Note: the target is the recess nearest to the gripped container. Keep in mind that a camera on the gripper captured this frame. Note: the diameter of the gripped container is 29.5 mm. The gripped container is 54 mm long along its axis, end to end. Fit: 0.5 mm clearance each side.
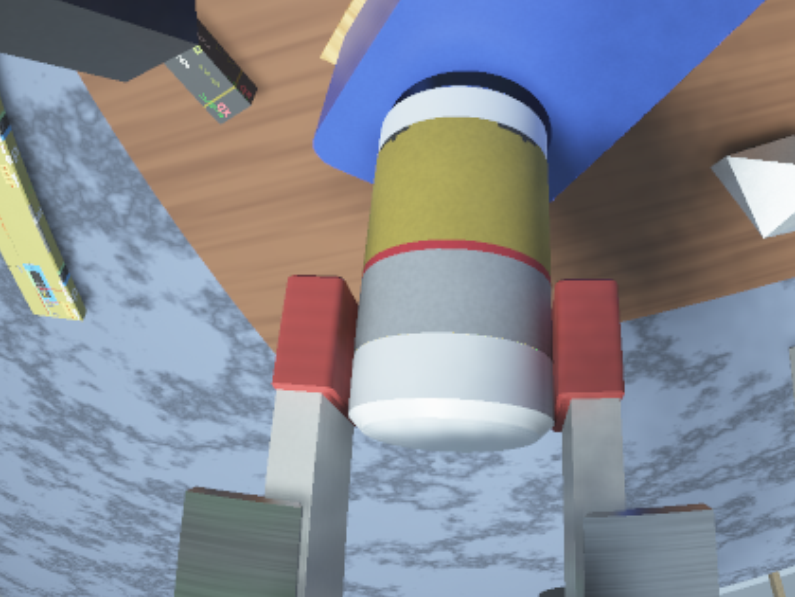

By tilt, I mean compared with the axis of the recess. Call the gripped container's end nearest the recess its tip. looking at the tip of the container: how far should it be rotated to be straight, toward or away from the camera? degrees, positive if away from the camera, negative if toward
+9°

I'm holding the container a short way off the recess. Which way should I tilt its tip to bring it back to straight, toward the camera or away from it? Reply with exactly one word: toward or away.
away

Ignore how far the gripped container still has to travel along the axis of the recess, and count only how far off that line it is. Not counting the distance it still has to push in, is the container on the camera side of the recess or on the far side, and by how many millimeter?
On the camera side, 2.9 mm.

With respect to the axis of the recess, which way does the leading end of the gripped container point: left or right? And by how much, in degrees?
Left, 1°
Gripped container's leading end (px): (464, 131)
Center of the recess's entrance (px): (469, 134)
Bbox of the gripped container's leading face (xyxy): [393, 85, 535, 170]
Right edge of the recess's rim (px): (550, 140)
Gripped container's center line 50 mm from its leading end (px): (451, 409)
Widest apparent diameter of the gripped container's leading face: 141 px
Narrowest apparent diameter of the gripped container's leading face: 85 px
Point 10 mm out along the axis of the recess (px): (466, 174)
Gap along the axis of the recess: 2.1 mm
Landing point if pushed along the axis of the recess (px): (464, 123)
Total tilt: 9°
